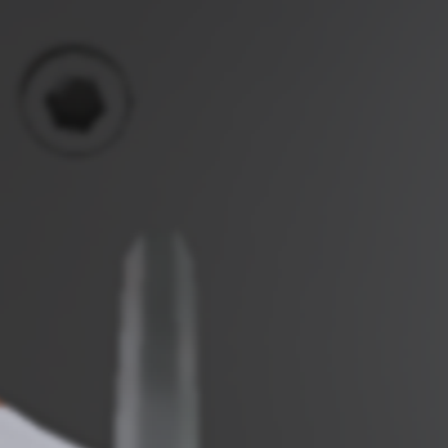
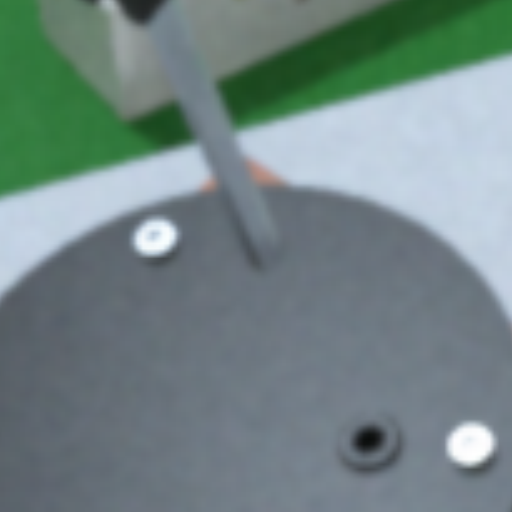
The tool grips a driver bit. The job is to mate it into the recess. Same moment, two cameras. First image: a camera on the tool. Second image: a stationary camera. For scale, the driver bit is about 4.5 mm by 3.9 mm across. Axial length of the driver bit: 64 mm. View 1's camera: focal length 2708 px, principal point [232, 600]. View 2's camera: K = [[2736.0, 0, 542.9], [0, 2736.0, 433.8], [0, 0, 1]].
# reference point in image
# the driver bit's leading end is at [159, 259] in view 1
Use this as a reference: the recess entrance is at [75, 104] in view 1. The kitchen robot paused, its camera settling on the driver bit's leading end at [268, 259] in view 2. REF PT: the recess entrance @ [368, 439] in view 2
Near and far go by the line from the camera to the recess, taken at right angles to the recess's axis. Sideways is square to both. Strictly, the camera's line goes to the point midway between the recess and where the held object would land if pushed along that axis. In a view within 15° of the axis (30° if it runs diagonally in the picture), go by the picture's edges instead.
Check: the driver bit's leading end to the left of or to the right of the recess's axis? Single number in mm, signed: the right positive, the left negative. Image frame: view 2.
-3

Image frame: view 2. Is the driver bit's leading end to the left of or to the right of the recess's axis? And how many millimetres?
3 mm left

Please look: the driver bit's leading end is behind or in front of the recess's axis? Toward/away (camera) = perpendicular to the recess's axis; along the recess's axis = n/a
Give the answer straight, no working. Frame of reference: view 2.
Behind

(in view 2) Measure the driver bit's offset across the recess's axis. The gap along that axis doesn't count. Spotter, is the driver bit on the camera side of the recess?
No

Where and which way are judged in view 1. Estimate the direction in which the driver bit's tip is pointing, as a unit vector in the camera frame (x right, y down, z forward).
[-0.02, -0.42, 0.91]

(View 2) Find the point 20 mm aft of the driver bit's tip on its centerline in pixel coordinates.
[225, 160]

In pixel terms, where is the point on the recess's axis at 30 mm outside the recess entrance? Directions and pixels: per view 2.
[318, 313]

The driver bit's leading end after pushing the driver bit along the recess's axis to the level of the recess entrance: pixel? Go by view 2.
[329, 409]

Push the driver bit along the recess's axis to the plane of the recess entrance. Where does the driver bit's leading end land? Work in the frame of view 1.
[170, 126]
